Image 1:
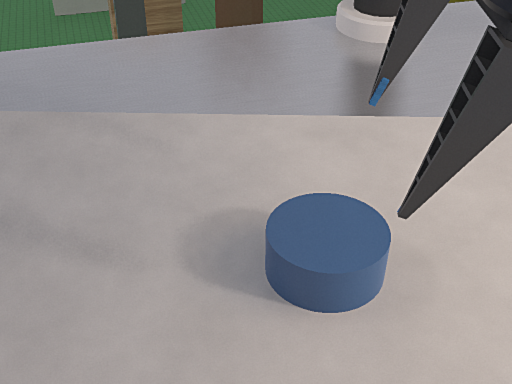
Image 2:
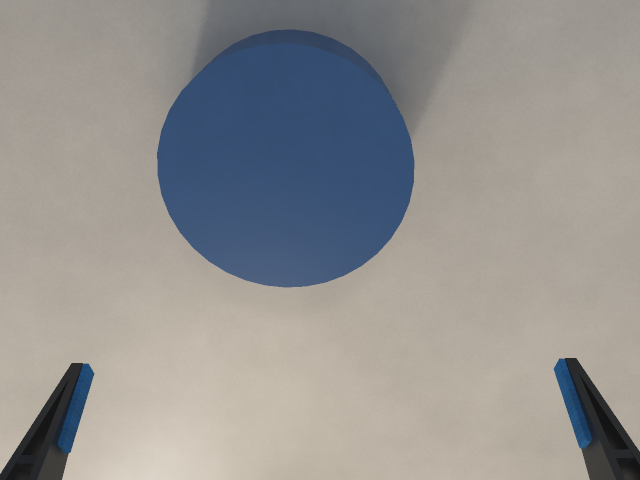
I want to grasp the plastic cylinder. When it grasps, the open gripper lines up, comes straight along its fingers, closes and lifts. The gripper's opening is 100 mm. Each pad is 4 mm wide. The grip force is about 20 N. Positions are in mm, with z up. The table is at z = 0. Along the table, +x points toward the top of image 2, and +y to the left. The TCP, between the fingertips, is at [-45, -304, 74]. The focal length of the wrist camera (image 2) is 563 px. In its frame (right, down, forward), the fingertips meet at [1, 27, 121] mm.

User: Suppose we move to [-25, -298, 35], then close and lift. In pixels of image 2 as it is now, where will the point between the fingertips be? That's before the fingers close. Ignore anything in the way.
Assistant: [298, 204]

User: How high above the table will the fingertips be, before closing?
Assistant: 35 mm

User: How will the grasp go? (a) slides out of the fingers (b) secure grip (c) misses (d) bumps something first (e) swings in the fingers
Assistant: c

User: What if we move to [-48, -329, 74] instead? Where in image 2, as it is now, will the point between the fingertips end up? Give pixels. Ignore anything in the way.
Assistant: [434, 376]

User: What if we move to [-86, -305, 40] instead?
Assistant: [324, 400]

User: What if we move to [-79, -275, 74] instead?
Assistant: [202, 473]

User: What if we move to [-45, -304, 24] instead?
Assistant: [322, 256]
